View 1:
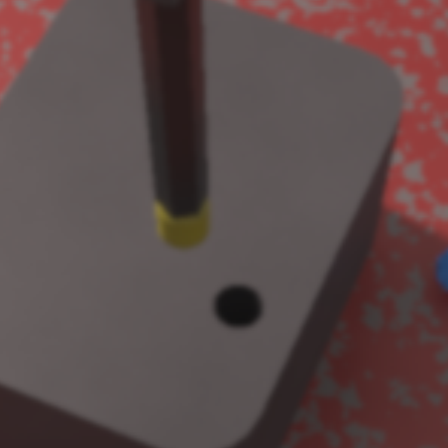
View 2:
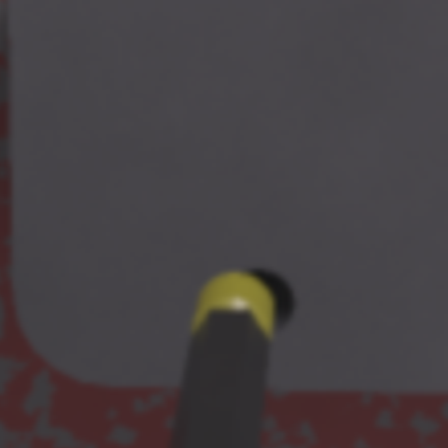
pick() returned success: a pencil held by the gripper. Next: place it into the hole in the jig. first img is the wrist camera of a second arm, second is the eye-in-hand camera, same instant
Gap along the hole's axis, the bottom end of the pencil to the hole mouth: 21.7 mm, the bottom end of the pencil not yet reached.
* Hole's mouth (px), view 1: (238, 306)
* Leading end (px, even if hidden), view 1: (184, 229)
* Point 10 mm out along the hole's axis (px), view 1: (240, 273)
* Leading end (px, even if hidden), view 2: (235, 306)
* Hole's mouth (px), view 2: (258, 303)
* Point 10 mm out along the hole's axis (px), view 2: (261, 336)
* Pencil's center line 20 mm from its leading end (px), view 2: (223, 383)
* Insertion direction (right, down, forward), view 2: [0.07, -0.34, 0.94]
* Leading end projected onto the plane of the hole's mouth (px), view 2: (231, 235)
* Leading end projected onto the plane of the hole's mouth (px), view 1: (184, 304)
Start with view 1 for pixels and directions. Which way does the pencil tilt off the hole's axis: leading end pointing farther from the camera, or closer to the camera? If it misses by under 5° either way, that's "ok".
ok
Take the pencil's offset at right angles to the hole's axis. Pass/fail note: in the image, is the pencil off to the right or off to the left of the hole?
Off to the left
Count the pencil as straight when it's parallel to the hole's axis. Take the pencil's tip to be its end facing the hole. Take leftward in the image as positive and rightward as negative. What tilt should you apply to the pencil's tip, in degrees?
2°
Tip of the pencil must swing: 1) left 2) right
1
